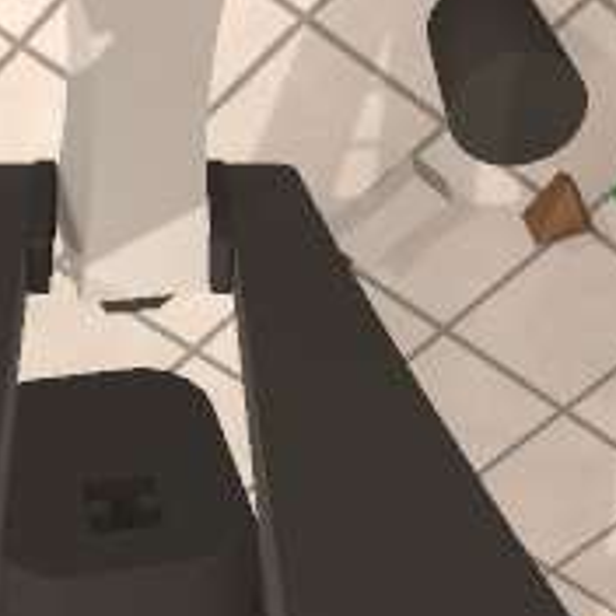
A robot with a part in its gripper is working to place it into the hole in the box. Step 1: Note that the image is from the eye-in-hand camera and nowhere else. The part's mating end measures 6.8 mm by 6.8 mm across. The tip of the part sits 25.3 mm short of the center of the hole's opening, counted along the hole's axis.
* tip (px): (128, 296)
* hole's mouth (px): (123, 503)
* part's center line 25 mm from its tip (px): (136, 43)
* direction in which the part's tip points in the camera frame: [-0.03, 0.90, 0.43]
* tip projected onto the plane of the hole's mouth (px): (128, 519)
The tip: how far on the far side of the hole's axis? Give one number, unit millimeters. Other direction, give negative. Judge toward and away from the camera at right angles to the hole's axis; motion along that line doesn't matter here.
-2.2
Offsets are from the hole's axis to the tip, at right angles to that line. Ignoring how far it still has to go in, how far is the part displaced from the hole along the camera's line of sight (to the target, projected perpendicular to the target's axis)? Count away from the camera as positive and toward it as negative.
-2.2 mm
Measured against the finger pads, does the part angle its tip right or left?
left
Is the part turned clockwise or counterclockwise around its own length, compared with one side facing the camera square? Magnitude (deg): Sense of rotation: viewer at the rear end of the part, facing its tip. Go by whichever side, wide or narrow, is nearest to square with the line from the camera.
counterclockwise, 13°
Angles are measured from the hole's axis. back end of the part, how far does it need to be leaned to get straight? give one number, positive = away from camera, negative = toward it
+2°
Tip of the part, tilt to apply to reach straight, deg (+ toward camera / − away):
2°
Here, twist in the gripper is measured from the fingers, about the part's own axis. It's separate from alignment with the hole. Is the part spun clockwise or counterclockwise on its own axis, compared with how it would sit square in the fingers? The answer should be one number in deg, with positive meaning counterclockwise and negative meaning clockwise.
12
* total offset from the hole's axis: 2.2 mm
